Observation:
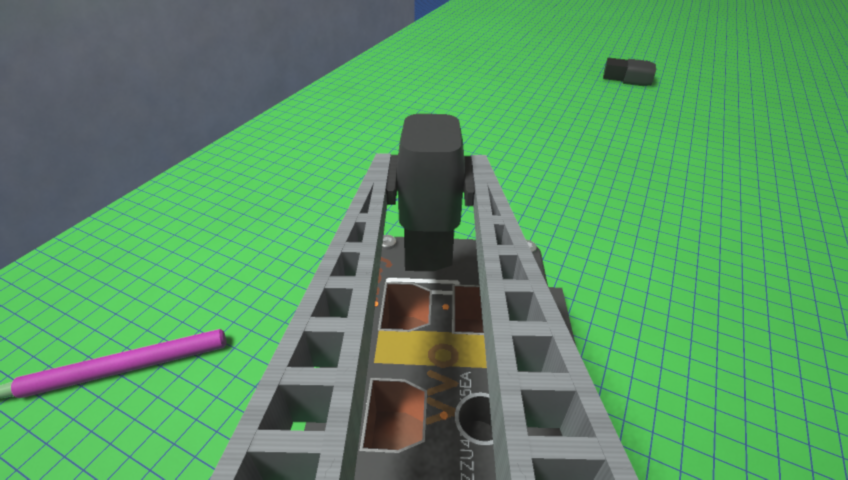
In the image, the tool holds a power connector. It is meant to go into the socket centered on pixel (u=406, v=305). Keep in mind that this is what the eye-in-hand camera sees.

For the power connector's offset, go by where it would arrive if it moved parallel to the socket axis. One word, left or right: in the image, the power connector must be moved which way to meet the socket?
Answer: left

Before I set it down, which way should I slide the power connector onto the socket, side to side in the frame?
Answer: Left

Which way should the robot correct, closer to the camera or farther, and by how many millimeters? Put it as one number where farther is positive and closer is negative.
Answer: -7.4 mm
